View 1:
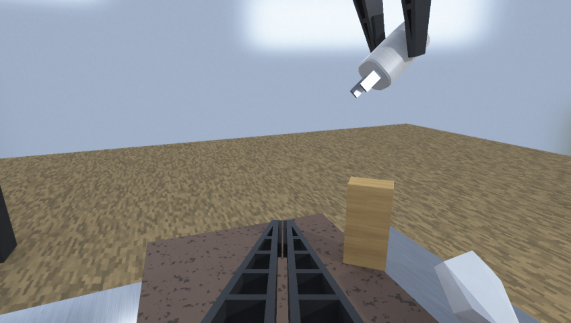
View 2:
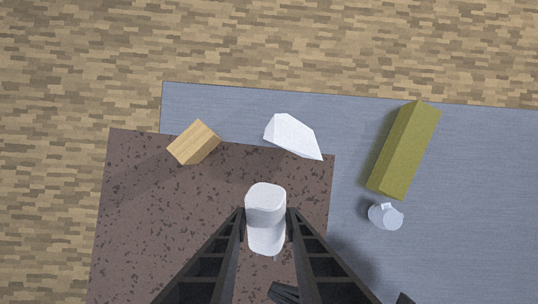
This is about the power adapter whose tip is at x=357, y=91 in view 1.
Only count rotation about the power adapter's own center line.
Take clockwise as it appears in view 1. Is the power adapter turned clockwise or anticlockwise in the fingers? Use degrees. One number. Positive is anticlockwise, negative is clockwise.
19.7
